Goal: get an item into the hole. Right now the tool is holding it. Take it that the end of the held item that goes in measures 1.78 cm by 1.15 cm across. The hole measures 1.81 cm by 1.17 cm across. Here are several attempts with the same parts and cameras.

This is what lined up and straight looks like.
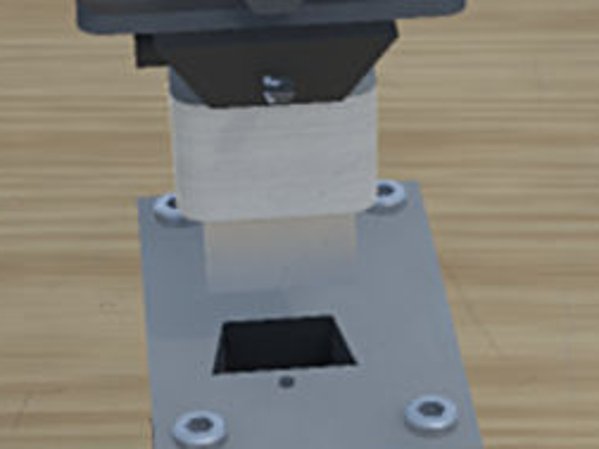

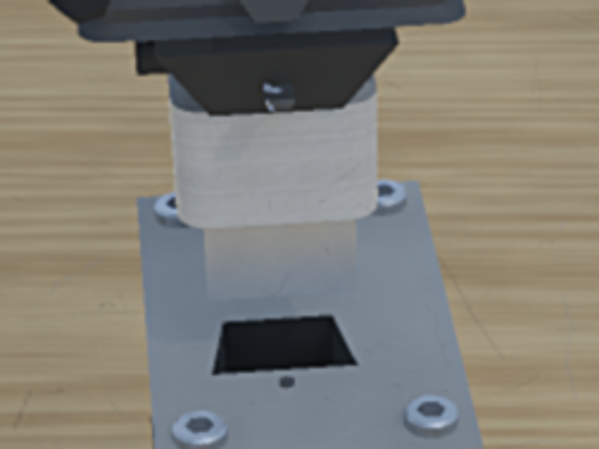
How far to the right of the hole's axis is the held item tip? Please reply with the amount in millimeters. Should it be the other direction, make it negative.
0.0
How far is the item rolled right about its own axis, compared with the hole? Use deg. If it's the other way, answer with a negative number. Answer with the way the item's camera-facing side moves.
0
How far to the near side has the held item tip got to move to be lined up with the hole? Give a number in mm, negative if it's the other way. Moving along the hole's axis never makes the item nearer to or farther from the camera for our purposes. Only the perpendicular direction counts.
-0.1
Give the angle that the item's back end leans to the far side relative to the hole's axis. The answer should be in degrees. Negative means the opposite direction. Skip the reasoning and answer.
0
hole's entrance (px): (281, 343)
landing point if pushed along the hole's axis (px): (281, 344)

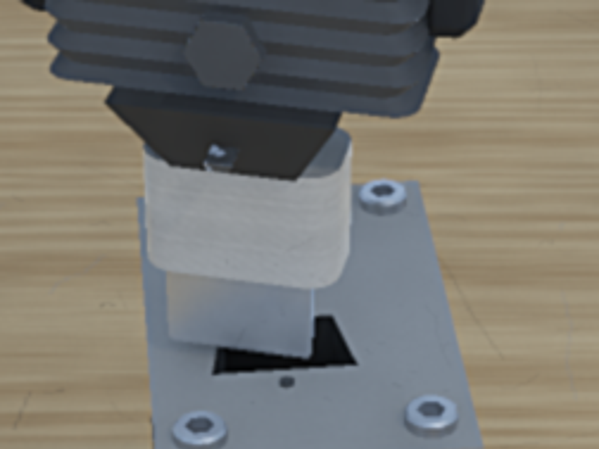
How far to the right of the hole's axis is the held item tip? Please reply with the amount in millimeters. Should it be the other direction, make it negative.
-3.7
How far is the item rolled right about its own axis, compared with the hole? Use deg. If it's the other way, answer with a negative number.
-17
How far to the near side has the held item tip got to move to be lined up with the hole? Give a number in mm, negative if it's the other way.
1.2
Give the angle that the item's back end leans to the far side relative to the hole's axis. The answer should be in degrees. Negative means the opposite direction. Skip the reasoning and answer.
-1
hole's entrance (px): (281, 343)
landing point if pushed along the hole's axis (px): (251, 339)

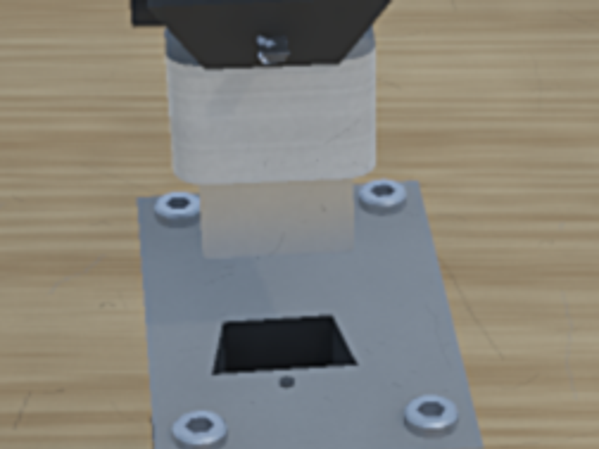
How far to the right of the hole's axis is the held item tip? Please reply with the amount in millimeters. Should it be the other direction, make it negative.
-0.1
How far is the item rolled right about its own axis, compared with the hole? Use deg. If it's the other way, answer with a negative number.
-2
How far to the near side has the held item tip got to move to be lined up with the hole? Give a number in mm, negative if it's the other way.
0.0
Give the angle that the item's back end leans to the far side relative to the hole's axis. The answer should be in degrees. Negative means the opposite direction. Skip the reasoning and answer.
0
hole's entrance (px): (281, 343)
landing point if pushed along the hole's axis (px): (280, 343)

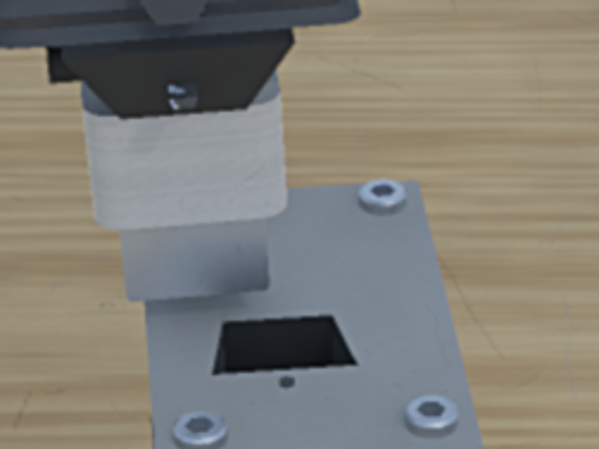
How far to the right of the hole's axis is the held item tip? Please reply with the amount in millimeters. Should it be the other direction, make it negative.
-10.3
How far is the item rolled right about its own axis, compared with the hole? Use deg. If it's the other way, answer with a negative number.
1
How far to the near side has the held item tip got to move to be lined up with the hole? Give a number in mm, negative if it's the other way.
10.3
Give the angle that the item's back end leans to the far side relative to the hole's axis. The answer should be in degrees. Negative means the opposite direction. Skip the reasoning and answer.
3
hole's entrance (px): (281, 343)
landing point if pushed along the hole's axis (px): (197, 302)
